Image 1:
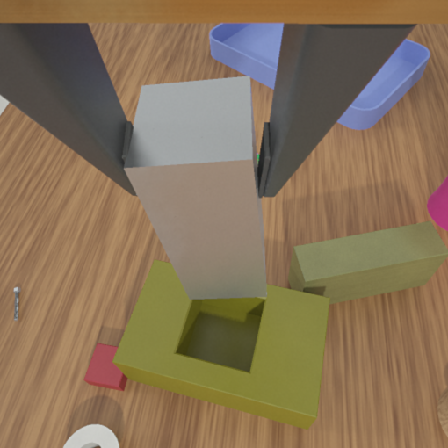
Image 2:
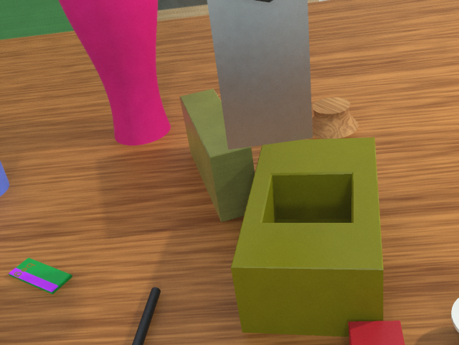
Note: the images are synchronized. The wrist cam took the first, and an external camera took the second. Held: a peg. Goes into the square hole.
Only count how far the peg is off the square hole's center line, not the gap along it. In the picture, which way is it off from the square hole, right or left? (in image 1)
right

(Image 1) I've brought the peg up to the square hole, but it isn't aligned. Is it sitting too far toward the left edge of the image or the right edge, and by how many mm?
The right edge, 8 mm

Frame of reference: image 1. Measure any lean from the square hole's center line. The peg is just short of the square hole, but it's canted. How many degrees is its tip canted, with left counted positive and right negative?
-5°

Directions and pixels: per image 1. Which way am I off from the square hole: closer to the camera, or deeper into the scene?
Deeper into the scene.

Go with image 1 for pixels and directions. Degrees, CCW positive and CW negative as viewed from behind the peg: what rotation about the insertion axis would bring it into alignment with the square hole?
-14°
